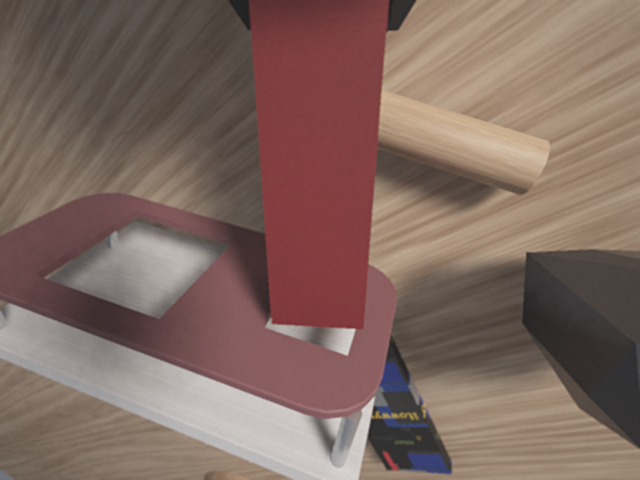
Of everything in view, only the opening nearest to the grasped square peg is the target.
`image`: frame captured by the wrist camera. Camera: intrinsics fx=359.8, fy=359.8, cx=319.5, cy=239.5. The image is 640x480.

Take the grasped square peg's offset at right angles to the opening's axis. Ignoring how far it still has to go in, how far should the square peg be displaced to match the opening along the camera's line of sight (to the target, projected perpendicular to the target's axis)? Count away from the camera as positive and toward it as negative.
-1 mm
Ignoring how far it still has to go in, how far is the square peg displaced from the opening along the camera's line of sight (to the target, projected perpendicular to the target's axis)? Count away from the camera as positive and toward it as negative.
+1 mm
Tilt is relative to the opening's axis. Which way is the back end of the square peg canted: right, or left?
It's canted left.
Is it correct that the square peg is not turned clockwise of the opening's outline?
Yes
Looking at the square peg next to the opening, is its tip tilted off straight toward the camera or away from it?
Its tip is tilted off toward the camera.
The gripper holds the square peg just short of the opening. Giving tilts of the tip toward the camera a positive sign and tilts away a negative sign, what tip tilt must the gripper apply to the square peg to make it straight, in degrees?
-7°
